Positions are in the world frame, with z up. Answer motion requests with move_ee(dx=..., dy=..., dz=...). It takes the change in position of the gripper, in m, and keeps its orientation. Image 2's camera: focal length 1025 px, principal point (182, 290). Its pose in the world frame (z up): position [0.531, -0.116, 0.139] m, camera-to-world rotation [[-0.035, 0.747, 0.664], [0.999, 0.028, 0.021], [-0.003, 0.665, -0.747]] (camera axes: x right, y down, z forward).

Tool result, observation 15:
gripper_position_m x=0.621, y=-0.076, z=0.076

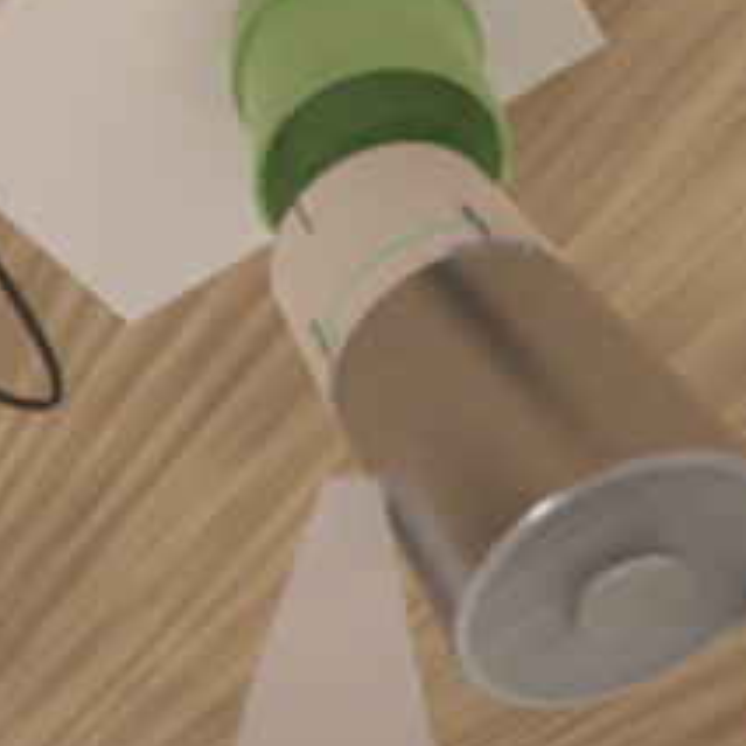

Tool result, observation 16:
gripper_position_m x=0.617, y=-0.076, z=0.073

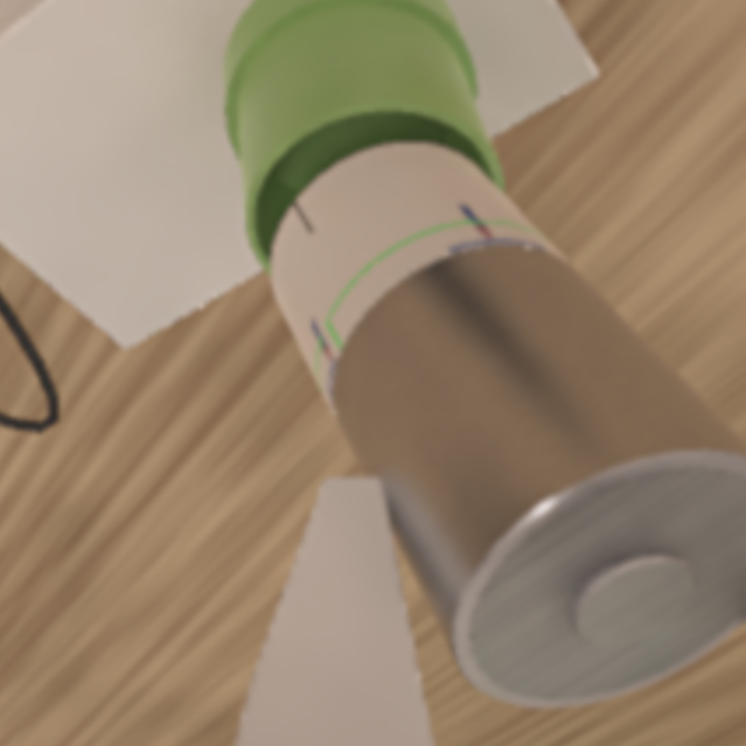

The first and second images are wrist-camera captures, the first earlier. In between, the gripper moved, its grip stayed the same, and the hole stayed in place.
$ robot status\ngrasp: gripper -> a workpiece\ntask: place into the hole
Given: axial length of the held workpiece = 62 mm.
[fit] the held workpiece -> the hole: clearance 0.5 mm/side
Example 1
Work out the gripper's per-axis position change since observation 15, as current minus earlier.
x=-0.004, y=0.000, z=-0.003
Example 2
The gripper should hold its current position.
move_ee(dx=0.000, dy=0.000, dz=0.000)
